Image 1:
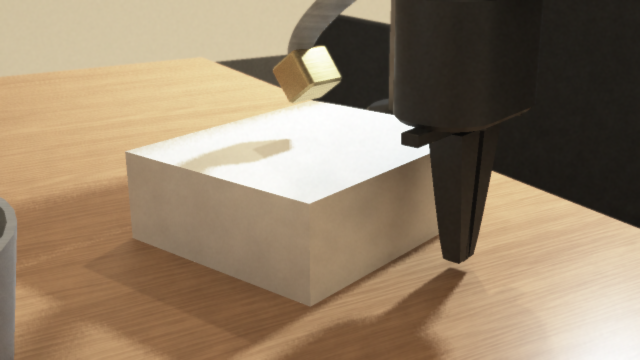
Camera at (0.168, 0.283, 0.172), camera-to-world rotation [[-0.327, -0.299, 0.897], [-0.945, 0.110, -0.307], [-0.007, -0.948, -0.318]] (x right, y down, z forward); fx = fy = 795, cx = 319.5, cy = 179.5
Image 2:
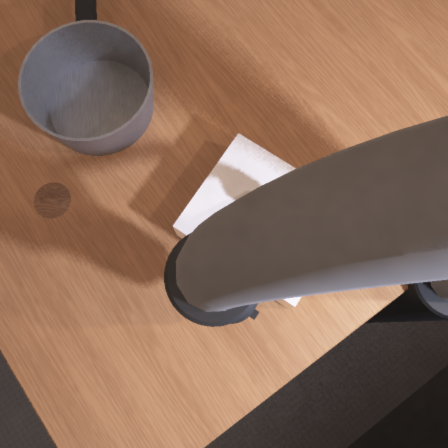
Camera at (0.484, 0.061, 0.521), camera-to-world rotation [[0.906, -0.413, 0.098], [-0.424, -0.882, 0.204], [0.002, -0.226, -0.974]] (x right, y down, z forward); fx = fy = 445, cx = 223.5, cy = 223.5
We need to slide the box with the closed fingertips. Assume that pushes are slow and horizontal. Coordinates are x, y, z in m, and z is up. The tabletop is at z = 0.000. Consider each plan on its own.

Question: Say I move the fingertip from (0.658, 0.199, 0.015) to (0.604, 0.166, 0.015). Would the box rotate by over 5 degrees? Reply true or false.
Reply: false

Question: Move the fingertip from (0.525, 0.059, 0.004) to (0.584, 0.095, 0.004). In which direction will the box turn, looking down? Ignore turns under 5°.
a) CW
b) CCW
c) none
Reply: b

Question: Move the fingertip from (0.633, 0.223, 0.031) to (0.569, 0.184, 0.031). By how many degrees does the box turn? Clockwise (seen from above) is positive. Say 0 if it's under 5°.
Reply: -16

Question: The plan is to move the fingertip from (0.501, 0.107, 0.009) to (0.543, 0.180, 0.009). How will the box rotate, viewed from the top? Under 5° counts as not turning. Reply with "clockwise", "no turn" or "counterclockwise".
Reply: clockwise

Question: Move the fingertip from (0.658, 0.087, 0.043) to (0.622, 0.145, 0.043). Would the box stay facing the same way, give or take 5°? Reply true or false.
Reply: false

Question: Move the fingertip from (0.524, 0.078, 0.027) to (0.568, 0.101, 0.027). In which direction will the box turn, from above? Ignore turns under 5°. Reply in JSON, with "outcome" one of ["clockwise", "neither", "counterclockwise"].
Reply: {"outcome": "counterclockwise"}

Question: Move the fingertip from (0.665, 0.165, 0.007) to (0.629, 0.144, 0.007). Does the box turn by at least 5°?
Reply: Yes.

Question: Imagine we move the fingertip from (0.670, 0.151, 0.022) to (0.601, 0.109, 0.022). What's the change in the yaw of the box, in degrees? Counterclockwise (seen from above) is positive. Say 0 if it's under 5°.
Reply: -26

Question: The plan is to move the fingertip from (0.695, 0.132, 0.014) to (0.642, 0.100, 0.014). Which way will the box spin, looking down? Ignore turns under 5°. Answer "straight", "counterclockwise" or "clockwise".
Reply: clockwise

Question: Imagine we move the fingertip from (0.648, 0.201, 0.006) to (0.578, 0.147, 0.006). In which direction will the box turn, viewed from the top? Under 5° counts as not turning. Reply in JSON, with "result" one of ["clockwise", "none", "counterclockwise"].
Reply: {"result": "none"}

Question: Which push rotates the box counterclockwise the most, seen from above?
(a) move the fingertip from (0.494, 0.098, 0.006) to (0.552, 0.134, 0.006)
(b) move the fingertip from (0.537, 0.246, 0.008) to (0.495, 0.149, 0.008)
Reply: (b)

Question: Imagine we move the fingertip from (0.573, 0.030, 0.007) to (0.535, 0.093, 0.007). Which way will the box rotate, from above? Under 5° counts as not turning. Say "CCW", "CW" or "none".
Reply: CW

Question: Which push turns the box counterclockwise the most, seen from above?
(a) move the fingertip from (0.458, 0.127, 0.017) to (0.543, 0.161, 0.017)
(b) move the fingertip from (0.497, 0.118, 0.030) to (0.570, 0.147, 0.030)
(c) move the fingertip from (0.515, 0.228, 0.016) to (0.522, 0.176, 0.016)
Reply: (c)
